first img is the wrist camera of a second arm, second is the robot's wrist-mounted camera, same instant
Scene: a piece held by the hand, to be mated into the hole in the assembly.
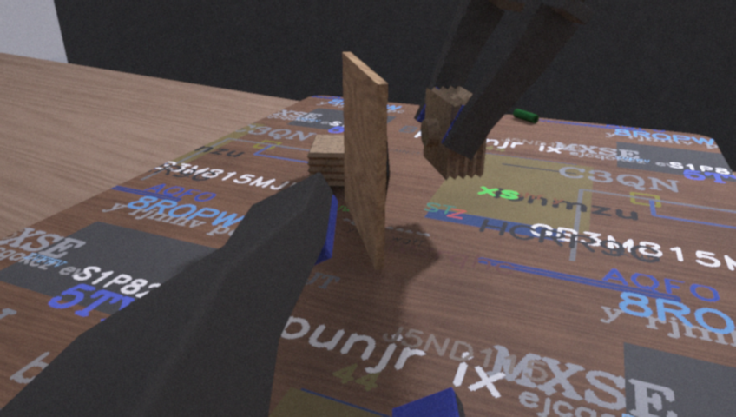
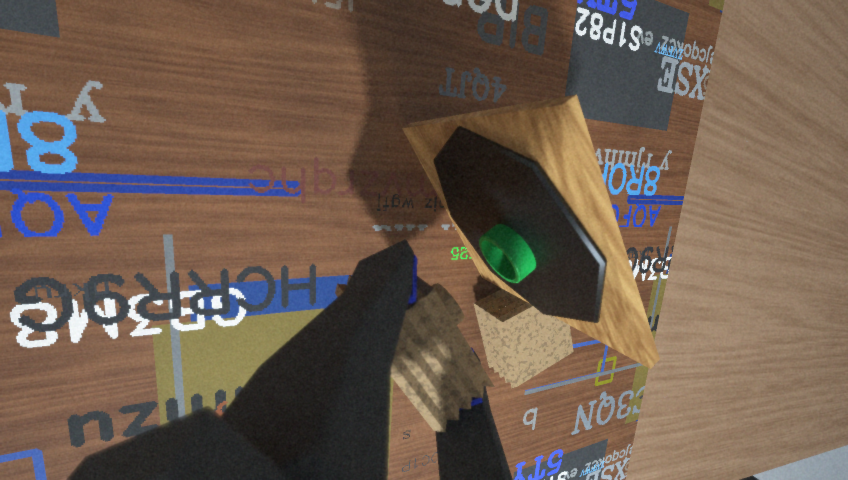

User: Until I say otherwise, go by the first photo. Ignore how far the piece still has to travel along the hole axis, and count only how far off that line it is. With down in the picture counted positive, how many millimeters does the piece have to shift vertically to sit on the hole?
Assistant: 2.2 mm
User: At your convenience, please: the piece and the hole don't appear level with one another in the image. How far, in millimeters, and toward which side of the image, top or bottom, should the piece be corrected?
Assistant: Toward the bottom, 2.2 mm
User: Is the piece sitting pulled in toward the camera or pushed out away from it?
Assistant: Pulled in toward the camera, 2.3 mm.
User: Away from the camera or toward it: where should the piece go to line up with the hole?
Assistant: Away from it
